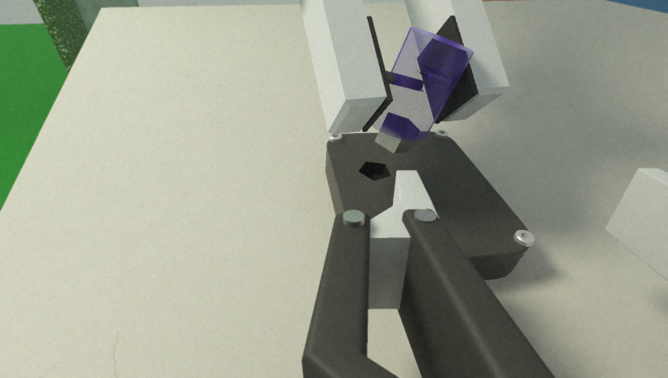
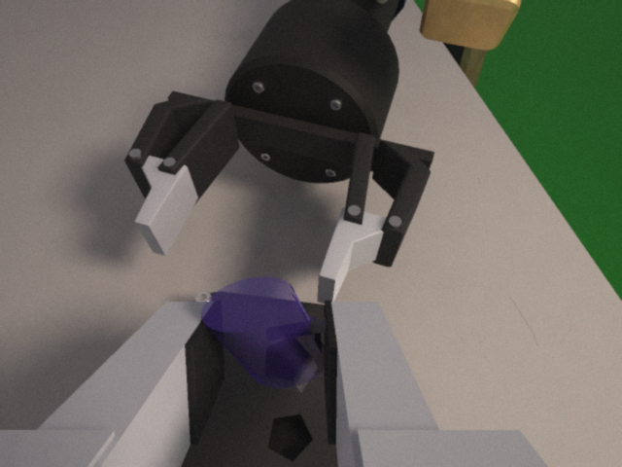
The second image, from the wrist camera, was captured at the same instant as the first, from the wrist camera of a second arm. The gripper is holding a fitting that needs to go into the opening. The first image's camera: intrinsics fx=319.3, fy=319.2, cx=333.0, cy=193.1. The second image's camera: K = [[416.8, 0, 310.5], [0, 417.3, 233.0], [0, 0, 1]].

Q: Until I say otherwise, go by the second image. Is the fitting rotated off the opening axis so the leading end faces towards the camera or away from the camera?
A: towards
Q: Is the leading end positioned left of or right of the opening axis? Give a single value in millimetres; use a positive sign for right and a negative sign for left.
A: 3.5
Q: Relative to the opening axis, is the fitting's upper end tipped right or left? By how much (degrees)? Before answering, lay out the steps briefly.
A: Leading end at (295, 371)
30 mm back along its center line: (259, 321)
If it were straight, that would be at (291, 321)
The difference has a component of 32.2 px left
At about 3.95 px/mm, that's 32.2 / 3.95 = 8.2 mm
Its upper end leans asin(8.2 / 30) = 16° that way, so its leading end points right
=> 16° left
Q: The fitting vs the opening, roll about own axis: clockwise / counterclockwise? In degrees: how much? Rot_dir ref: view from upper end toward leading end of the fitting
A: 9° counterclockwise
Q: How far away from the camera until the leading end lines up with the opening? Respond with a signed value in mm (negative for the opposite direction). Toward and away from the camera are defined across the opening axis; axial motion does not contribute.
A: -11.7
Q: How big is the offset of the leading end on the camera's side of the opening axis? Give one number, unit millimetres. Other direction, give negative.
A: -11.7
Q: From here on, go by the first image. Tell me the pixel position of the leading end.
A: (390, 144)
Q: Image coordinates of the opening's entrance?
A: (374, 170)
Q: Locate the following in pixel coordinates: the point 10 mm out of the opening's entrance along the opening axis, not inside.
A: (378, 151)
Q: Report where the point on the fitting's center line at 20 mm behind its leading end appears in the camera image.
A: (415, 94)
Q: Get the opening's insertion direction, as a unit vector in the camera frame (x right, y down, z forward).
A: [-0.06, 0.76, 0.65]
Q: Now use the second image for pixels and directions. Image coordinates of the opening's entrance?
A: (289, 435)
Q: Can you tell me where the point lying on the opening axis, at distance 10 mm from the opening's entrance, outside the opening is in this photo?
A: (288, 425)
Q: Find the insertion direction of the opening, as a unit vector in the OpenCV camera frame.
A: [0.00, 0.67, 0.74]
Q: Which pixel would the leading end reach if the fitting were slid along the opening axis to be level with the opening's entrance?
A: (296, 398)
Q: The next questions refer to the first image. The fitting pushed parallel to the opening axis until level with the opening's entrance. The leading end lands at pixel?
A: (381, 187)
